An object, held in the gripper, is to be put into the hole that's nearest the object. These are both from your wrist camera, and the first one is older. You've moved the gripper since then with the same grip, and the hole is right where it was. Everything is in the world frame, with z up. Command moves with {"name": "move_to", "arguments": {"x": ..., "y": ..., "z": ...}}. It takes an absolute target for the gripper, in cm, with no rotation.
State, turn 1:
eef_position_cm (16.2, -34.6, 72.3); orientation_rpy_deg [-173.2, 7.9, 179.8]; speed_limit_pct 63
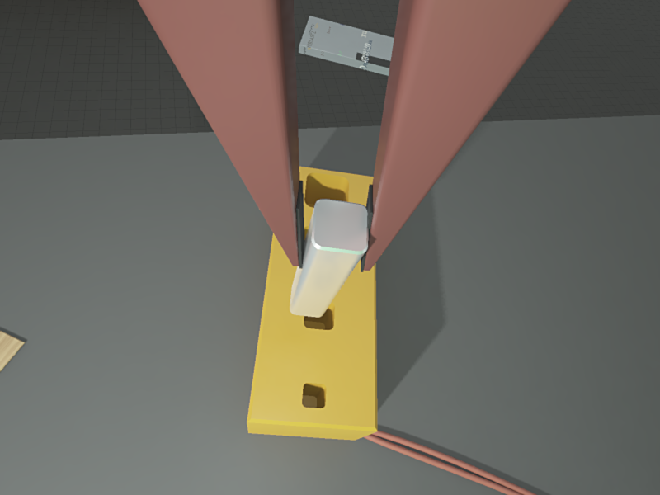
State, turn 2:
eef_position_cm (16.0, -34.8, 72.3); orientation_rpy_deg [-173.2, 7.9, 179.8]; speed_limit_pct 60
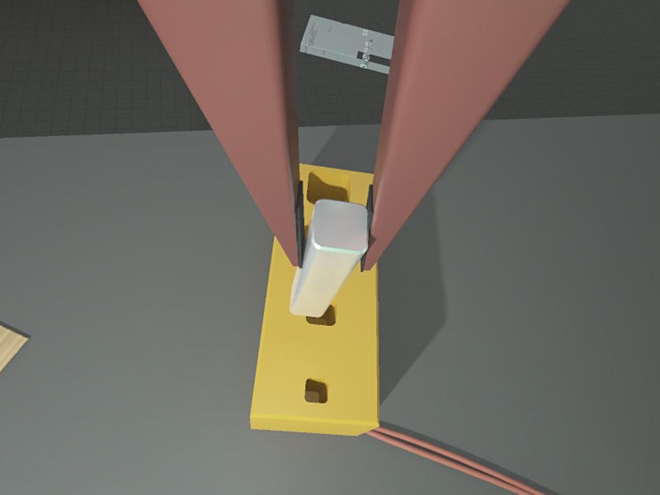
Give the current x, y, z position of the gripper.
(16.0, -34.8, 72.3)
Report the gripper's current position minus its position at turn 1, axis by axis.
(-0.2, -0.2, 0.0)
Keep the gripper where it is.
{"name": "move_to", "arguments": {"x": 16.0, "y": -34.8, "z": 72.3}}
